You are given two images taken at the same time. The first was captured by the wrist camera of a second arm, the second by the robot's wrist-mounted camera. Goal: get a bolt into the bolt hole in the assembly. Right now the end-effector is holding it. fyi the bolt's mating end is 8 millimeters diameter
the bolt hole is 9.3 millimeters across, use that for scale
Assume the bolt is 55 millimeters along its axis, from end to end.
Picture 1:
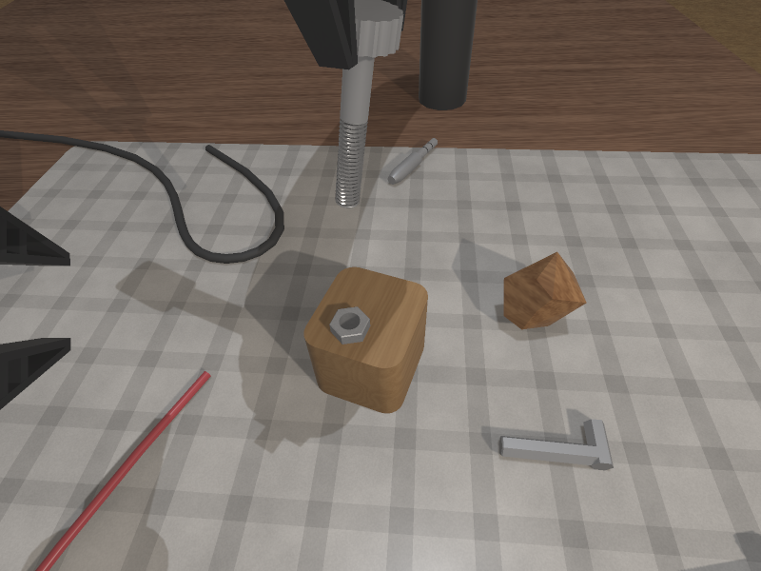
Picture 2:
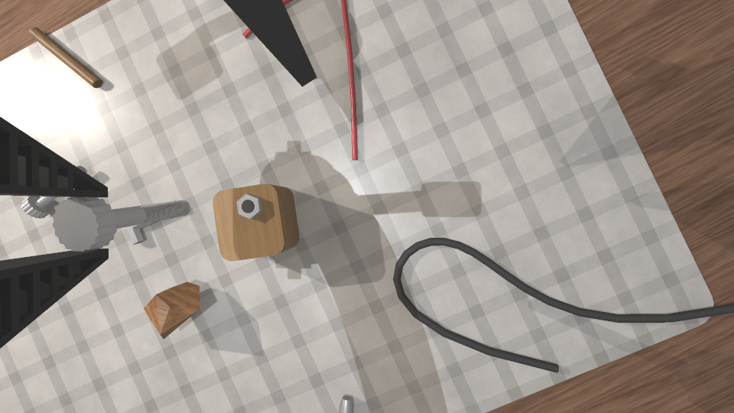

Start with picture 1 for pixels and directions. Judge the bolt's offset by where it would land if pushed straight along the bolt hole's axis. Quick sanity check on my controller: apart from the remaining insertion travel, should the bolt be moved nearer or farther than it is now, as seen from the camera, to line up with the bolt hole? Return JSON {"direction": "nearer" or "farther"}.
{"direction": "farther"}
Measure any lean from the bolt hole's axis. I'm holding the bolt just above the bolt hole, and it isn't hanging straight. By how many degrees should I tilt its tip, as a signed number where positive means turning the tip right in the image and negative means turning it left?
9°
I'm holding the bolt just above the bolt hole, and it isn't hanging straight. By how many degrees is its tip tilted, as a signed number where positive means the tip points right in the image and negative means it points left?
-9°
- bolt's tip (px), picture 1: [347, 201]
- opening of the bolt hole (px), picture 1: [349, 321]
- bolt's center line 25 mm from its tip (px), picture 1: [353, 129]
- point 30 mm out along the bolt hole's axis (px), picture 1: [343, 275]
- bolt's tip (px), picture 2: [183, 207]
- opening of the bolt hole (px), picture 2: [248, 206]
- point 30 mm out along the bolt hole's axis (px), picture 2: [228, 206]
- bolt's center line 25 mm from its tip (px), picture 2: [144, 214]
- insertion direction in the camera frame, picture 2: [0.08, -0.01, 1.00]
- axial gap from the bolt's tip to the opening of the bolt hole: 67.4 mm
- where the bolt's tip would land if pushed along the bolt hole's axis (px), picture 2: [240, 207]
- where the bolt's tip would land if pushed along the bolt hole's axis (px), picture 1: [360, 324]
